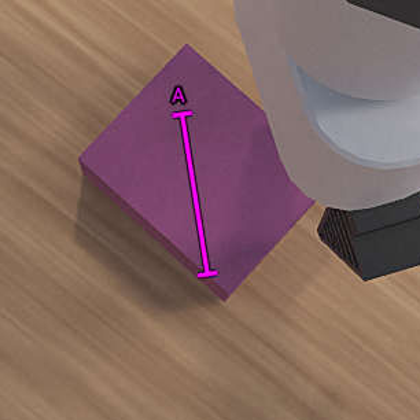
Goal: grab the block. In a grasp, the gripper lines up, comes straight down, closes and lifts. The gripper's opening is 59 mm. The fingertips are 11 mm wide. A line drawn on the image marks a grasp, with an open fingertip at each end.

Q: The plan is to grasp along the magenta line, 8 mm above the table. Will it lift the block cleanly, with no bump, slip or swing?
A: No
